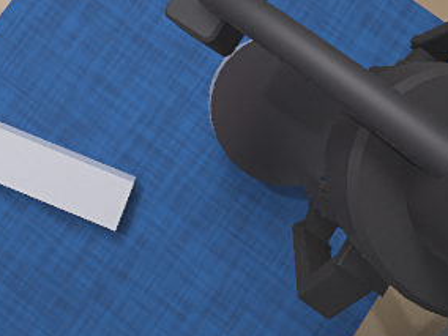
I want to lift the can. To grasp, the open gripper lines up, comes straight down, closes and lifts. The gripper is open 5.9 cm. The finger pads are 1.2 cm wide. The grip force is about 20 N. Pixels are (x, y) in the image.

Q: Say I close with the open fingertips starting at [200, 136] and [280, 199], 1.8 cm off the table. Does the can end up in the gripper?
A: No
